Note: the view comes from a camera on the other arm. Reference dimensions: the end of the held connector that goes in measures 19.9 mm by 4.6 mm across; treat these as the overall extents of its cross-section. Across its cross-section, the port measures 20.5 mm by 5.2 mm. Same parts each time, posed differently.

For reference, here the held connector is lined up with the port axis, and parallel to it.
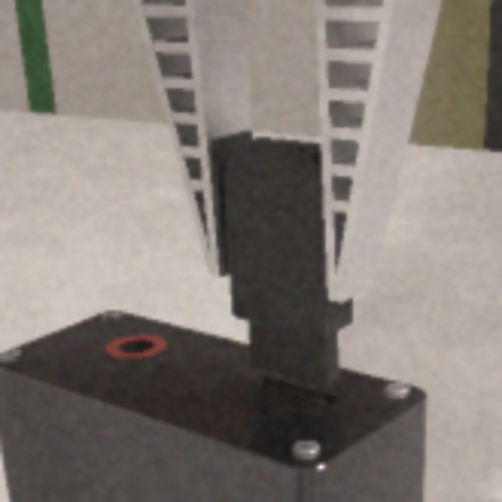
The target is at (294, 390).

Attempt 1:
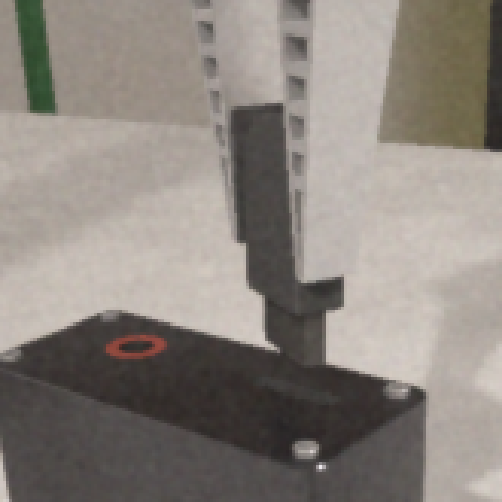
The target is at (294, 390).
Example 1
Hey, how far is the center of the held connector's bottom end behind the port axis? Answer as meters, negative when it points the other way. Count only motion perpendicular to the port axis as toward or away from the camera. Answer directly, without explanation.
0.0001
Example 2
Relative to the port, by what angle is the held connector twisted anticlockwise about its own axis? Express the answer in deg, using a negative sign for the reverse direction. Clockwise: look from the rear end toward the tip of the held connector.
-27
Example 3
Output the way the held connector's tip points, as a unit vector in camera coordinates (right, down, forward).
[0.00, 0.93, 0.38]

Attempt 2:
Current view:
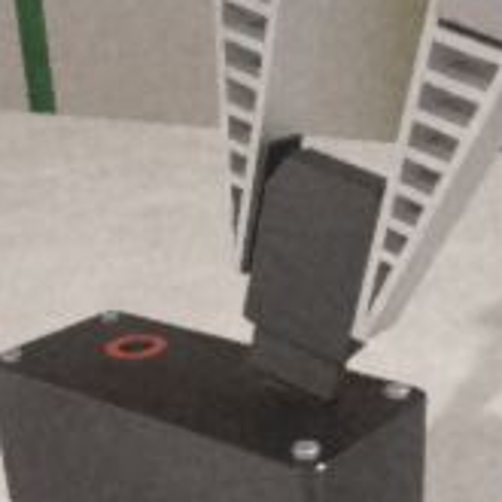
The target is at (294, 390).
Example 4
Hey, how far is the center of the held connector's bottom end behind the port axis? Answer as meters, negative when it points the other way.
-0.0001
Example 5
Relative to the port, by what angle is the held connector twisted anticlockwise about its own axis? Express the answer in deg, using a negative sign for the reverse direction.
8
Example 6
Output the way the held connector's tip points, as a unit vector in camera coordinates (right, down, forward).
[-0.18, 0.80, 0.57]

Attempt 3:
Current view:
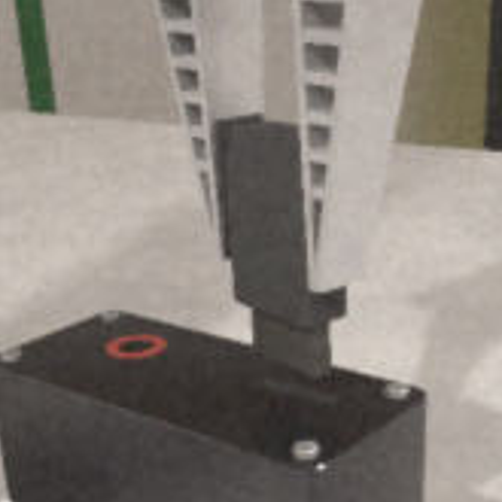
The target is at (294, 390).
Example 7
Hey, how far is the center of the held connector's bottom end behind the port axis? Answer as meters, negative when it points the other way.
-0.0024
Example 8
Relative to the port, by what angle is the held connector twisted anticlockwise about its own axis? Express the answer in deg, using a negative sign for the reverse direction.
-13
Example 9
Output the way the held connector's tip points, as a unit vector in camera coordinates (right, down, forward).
[0.03, 0.90, 0.43]

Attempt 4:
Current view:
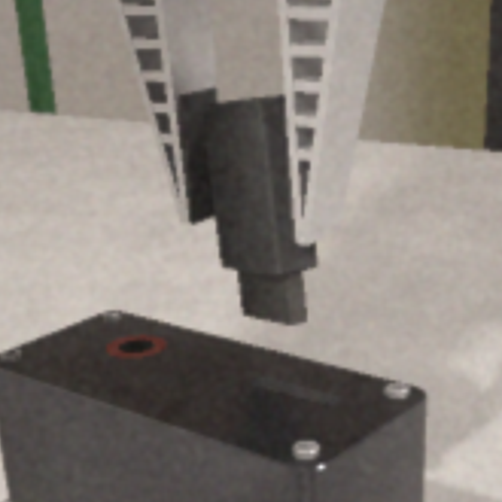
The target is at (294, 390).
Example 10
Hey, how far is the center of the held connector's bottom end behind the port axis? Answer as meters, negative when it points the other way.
0.0159
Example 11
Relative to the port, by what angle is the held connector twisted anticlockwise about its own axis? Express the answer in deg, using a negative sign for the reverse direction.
-18
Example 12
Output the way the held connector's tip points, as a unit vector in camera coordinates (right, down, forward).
[0.11, 0.95, 0.29]

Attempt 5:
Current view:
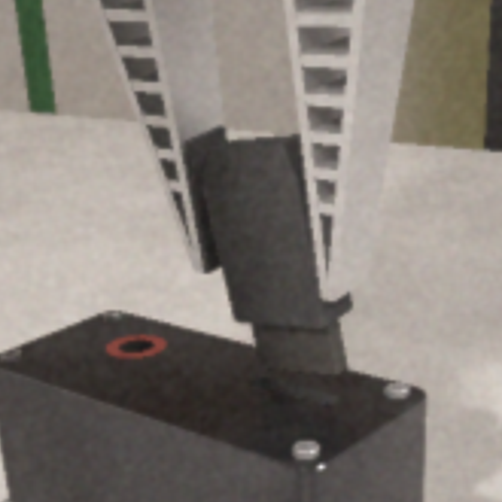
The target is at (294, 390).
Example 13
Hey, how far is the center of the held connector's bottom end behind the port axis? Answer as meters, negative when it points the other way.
-0.0007
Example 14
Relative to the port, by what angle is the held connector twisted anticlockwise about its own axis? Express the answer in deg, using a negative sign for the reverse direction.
0
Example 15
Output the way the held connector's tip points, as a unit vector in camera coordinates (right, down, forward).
[0.20, 0.90, 0.39]

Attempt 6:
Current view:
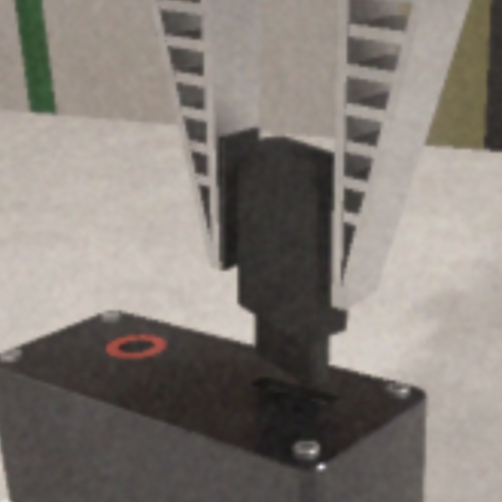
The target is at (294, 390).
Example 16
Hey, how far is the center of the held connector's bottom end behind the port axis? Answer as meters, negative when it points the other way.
0.0040
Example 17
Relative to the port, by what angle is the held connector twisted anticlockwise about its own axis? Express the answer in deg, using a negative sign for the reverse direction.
-14
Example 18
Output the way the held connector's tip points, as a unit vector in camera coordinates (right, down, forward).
[-0.02, 0.87, 0.49]

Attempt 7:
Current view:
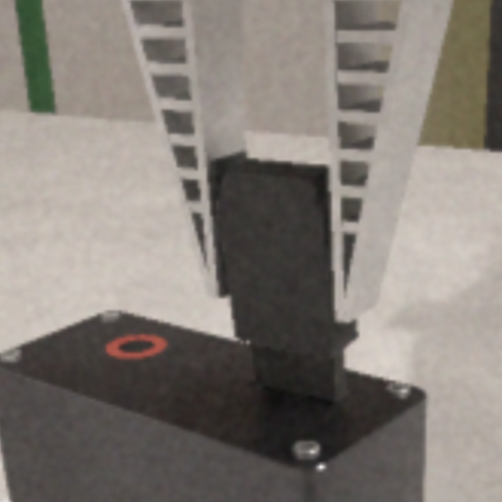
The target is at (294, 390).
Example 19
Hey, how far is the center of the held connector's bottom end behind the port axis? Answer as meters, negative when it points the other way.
-0.0012
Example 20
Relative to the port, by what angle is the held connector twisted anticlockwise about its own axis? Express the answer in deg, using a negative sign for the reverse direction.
4
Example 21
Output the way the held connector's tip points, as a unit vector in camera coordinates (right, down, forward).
[0.10, 0.86, 0.49]
